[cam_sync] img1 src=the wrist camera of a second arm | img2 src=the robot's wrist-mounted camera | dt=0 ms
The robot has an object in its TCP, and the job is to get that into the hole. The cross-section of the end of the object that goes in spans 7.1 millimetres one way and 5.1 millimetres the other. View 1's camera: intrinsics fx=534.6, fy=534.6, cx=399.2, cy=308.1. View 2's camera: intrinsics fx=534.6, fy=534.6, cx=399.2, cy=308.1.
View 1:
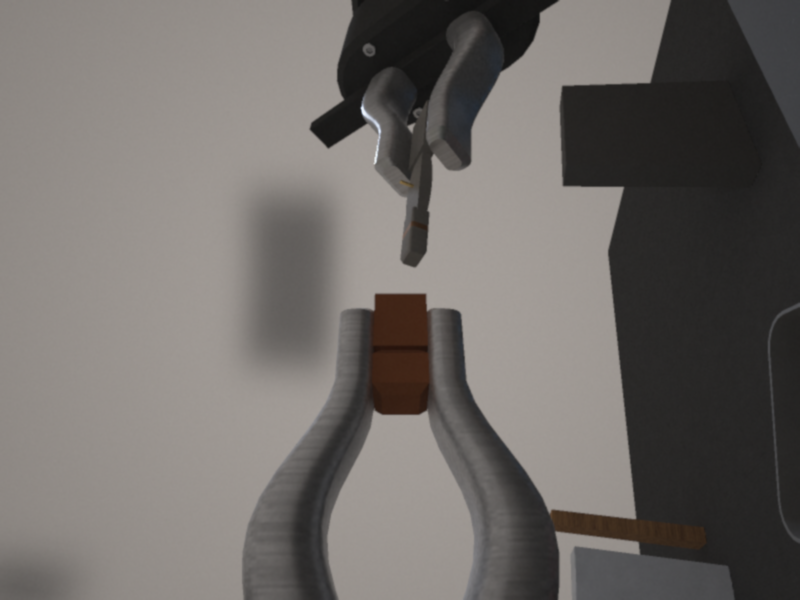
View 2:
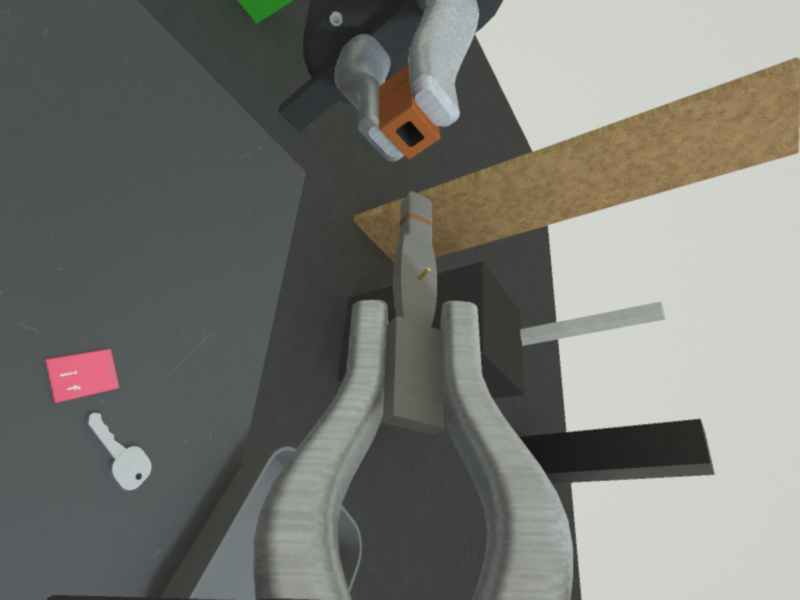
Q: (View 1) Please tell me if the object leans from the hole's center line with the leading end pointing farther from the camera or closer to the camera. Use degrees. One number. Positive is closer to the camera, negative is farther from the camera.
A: 1
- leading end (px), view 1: (412, 259)
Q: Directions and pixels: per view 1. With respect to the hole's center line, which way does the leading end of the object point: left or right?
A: left
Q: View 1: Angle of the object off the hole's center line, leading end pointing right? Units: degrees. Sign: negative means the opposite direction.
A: -5
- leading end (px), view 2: (416, 199)
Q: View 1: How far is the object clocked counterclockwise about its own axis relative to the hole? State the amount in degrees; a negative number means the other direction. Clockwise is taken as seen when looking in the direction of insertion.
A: 22
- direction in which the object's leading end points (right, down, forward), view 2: [0.03, -0.82, 0.56]
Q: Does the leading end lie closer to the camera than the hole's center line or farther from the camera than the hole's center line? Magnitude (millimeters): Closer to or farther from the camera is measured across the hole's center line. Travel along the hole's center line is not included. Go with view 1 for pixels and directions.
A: 5.7 mm farther
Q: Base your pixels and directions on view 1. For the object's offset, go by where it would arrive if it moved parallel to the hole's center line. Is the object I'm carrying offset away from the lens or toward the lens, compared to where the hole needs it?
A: It's offset away from the lens.
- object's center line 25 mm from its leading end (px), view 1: (418, 194)
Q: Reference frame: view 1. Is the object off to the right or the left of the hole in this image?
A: The right
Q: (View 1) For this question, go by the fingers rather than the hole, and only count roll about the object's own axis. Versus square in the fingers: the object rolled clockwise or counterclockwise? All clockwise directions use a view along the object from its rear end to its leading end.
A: clockwise
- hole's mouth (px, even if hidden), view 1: (400, 309)
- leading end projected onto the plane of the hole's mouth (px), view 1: (414, 322)
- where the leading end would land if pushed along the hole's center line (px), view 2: (412, 153)
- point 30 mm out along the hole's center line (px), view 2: (415, 206)
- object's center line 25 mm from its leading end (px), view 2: (415, 273)
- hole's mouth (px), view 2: (410, 134)
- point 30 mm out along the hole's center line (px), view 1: (400, 216)
